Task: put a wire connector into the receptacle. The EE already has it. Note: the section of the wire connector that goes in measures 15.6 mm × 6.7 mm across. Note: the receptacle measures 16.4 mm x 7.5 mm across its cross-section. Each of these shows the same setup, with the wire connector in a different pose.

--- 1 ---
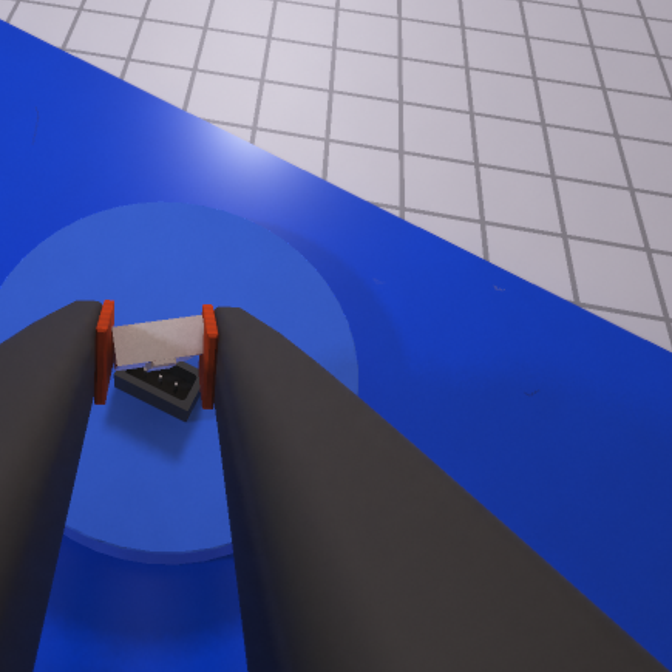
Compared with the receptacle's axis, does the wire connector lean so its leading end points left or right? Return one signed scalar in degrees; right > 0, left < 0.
-8
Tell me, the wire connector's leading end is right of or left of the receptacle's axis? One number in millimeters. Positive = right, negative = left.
-3
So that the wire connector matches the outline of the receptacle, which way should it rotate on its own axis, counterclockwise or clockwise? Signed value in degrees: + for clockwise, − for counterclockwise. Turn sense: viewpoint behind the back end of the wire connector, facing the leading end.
+38

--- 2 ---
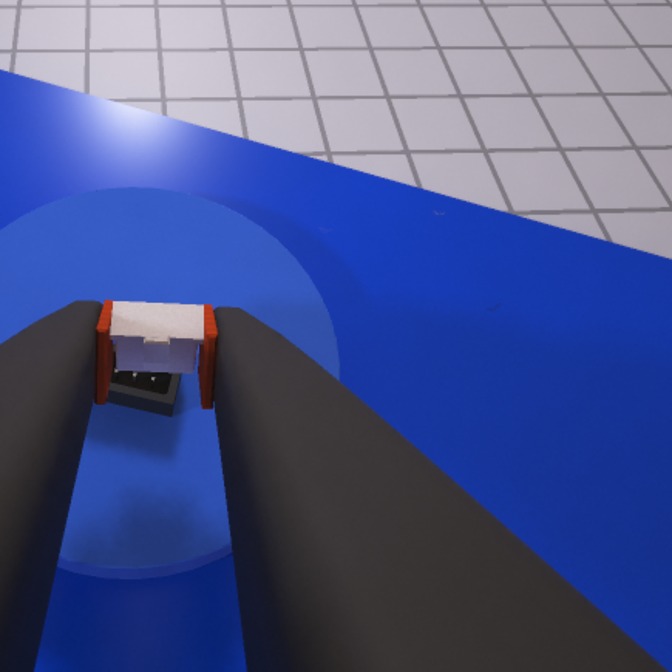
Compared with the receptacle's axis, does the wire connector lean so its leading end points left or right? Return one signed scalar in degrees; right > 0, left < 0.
0
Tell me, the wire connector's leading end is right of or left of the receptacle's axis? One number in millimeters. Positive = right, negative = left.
+4
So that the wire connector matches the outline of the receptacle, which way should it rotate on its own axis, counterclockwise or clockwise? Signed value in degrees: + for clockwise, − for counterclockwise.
+11
